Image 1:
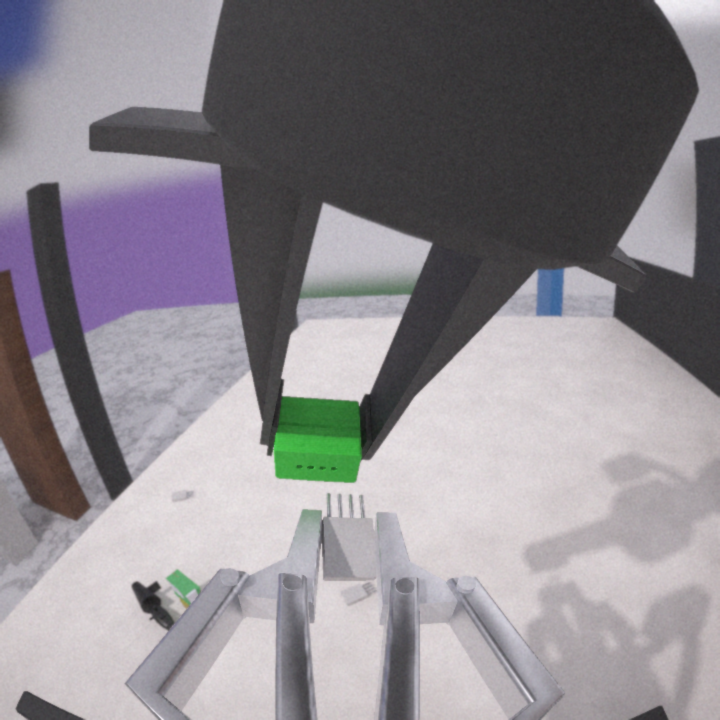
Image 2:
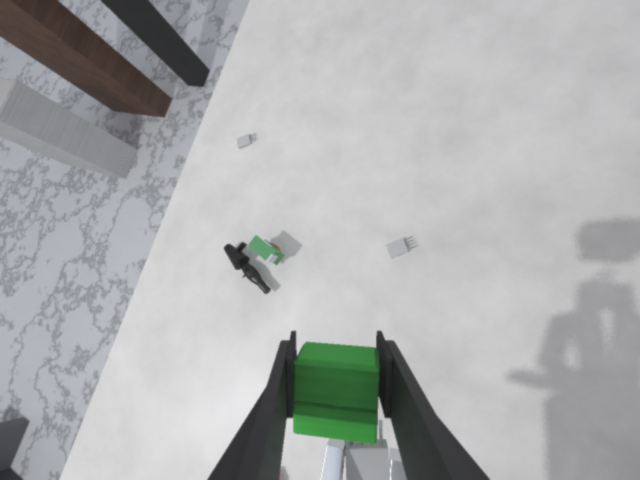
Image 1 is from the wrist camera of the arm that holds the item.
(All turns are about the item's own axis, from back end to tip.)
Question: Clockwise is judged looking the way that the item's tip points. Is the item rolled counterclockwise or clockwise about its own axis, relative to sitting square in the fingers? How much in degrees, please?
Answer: 11 deg clockwise
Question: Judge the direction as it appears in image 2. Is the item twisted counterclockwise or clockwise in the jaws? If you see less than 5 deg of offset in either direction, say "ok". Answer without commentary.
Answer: counterclockwise
